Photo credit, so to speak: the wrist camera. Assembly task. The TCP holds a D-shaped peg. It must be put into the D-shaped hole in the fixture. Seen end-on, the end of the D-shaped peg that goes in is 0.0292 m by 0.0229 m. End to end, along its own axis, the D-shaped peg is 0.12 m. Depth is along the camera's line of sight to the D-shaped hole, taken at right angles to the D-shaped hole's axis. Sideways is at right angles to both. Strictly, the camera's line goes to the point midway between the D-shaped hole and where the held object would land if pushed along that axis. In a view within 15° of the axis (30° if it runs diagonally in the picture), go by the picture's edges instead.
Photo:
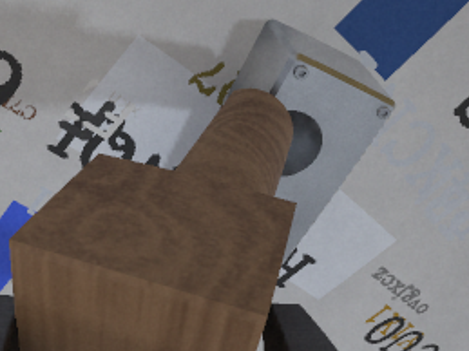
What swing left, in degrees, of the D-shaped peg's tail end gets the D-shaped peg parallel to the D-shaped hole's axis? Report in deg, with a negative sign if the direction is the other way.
-16

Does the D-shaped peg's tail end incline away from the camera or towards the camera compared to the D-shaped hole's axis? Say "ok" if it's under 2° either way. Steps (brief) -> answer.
Tip at (251, 128)
50 mm back along its center line: (219, 190)
If it were straight, that would be at (286, 221)
The difference has a component of 43.3 px towards the camera
At about 2.83 px/mm, that's 43.3 / 2.83 = 15.3 mm
Its tail end leans asin(15.3 / 50) = 18° that way, so its tip points away from the camera
Answer: Towards

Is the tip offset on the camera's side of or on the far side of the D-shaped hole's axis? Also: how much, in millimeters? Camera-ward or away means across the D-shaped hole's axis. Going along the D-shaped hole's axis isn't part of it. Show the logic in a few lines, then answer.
Tip at (251, 128), D-shaped hole at (285, 144)
Gap along the axis ≈ 6.4 mm
Pushed straight in, it lands at (247, 119)
Its miss has a component of 37.5 px towards the camera
Scale that way ≈ 2.3 px/mm
Offset = 37.5 / 2.3 = 16.3 mm
Answer: Camera's side, 16.3 mm

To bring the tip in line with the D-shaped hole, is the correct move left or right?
Right

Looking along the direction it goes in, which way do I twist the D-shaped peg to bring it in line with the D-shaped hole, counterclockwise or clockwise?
Twist it 18° clockwise.

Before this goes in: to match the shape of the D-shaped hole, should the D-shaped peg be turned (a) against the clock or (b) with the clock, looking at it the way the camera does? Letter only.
b

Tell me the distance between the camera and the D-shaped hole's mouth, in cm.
20.6 cm

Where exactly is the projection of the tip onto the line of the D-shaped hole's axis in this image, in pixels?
(289, 154)

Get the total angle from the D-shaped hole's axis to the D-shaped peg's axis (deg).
24°
